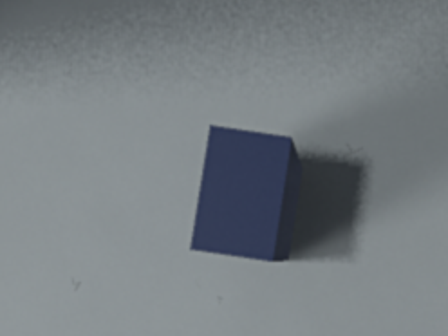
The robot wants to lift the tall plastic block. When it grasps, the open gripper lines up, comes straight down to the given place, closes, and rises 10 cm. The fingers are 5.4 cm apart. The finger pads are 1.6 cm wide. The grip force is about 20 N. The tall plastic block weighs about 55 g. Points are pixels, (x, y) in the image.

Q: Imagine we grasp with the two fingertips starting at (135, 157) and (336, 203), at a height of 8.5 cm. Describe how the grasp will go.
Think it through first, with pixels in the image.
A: Way in: clear.
Between the pads: nothing. They close 0.2 cm short of it.
Answer: The fingers miss it, and close on air.
